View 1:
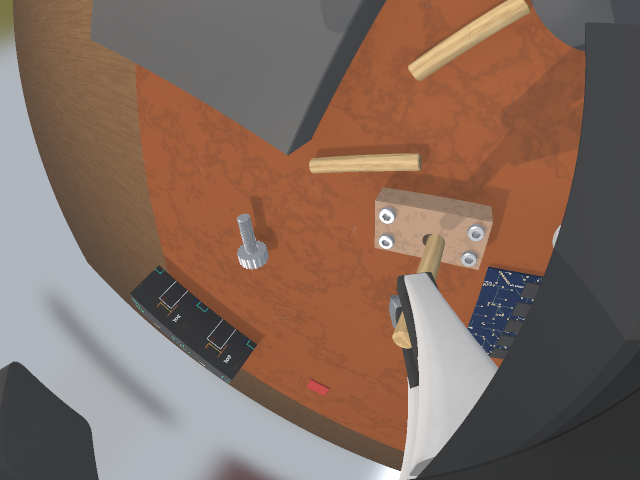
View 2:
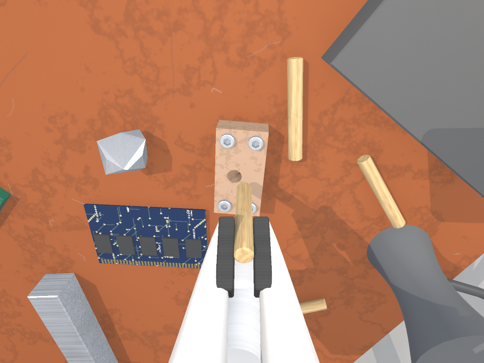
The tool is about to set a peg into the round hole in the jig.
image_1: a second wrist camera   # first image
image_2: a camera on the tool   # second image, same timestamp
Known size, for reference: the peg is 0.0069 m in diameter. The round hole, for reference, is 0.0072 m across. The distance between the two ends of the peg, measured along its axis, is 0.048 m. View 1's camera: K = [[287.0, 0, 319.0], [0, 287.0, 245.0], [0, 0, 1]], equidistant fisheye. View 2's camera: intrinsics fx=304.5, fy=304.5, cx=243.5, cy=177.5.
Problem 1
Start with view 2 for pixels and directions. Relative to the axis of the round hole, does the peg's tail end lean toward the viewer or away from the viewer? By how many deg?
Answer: 2° toward

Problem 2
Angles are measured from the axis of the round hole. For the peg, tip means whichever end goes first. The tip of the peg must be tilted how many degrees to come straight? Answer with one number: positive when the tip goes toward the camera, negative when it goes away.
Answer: +2°

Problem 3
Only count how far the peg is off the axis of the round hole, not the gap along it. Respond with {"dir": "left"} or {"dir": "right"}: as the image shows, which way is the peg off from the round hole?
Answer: {"dir": "right"}

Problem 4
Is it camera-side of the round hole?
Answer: No.

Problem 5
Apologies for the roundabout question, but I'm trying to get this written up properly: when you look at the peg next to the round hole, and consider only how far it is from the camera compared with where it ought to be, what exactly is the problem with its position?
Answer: It's too far from the camera

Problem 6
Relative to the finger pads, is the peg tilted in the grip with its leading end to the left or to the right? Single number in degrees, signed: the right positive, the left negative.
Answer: 0

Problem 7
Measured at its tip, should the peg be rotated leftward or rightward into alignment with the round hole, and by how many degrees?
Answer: Rightward, 3°

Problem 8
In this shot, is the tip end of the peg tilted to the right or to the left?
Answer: It's tilted to the left.
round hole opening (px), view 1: [430, 241]
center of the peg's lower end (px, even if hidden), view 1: [436, 241]
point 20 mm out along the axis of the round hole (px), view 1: [422, 274]
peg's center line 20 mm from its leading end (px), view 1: [426, 274]
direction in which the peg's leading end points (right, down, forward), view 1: [0.47, -0.55, 0.69]
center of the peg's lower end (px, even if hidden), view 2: [243, 188]
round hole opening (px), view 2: [234, 176]
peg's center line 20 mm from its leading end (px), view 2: [243, 211]
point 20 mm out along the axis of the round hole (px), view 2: [230, 198]
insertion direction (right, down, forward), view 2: [0.05, -0.48, 0.88]
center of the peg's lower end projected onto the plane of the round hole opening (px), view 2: [244, 181]
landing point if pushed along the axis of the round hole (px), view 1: [438, 231]
